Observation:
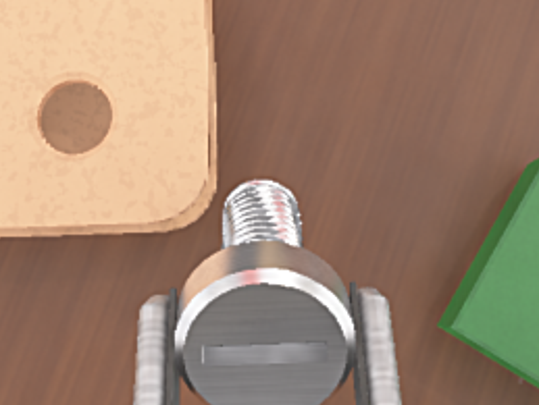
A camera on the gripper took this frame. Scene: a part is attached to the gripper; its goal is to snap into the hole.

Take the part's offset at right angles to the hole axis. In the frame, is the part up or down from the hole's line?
It's down from the line in the frame.
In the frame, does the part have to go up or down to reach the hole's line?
It has to go up in the frame.
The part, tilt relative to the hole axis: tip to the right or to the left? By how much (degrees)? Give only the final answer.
left, 1.9 deg
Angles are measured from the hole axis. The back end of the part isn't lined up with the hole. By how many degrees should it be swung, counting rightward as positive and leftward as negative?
-1.9°
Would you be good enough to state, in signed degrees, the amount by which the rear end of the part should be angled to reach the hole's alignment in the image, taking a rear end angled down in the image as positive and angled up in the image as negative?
-32.7°
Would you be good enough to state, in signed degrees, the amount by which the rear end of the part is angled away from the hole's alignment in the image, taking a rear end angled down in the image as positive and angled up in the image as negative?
+32.7°
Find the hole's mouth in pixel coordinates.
(73, 115)
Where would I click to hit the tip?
(261, 212)
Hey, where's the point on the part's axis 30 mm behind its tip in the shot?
(265, 349)
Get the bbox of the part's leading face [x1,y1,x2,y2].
[224, 178, 298, 244]
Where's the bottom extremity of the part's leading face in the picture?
(261, 244)
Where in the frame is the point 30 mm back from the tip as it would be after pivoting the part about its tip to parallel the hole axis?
(253, 189)
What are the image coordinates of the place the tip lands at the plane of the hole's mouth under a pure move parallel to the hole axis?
(263, 219)
